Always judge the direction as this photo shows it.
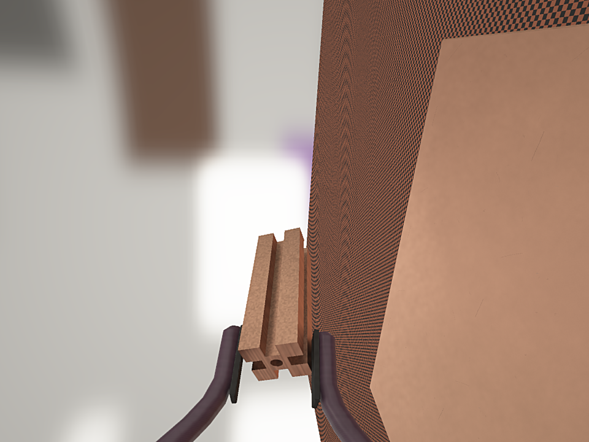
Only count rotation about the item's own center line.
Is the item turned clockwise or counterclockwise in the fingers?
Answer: Counterclockwise
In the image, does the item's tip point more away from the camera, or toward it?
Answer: Away
